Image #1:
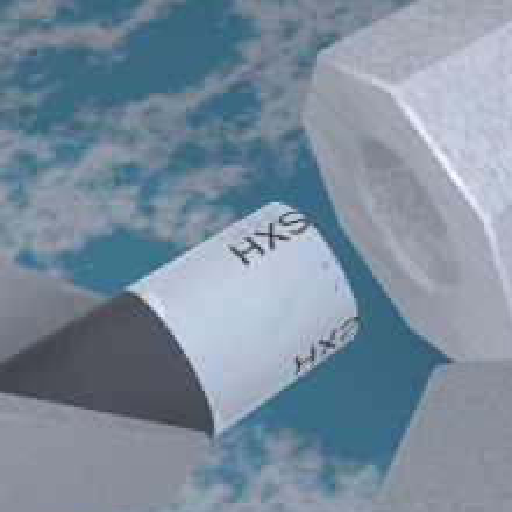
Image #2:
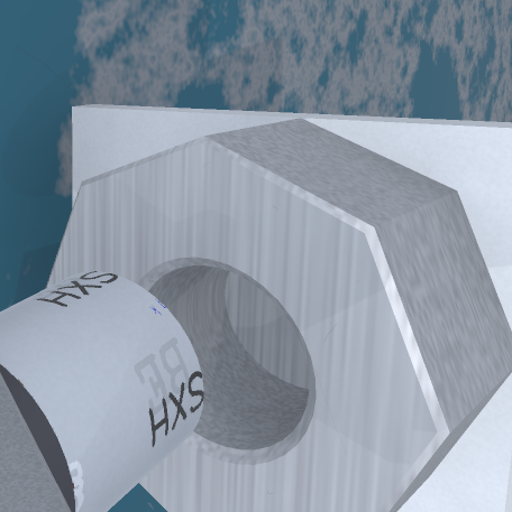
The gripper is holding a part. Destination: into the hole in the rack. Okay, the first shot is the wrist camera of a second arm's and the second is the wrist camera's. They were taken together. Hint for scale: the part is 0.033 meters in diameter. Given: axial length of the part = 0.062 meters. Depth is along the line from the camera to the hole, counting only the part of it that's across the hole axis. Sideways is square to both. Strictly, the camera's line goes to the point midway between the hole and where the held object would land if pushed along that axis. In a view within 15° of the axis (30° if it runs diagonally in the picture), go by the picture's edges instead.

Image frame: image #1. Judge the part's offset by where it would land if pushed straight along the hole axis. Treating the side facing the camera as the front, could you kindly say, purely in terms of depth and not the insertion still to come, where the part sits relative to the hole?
Behind it
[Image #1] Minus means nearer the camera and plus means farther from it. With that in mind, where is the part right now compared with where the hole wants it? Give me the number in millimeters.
+6.9 mm
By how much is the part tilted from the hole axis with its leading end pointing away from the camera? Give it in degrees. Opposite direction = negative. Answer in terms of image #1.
6
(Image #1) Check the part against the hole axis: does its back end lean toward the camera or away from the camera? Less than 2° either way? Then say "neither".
toward
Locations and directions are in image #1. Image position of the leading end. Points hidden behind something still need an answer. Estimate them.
(310, 271)
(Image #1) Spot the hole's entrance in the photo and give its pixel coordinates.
(403, 218)
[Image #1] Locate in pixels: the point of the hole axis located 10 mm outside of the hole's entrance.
(364, 242)
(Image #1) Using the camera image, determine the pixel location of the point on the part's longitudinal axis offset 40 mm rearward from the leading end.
(134, 385)
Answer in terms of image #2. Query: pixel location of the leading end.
(115, 360)
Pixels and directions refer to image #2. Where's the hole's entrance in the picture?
(208, 359)
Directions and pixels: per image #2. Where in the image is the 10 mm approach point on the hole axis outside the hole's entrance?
(177, 376)
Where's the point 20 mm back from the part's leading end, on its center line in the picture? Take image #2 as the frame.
(42, 410)
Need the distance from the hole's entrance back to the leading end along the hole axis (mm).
20.9 mm
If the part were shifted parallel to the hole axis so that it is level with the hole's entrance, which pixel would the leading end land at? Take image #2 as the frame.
(185, 328)
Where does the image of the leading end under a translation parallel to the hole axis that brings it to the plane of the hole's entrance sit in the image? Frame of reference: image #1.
(392, 219)
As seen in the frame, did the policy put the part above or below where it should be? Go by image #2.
Above
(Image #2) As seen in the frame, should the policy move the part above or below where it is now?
Below
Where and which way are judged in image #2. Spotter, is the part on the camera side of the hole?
No
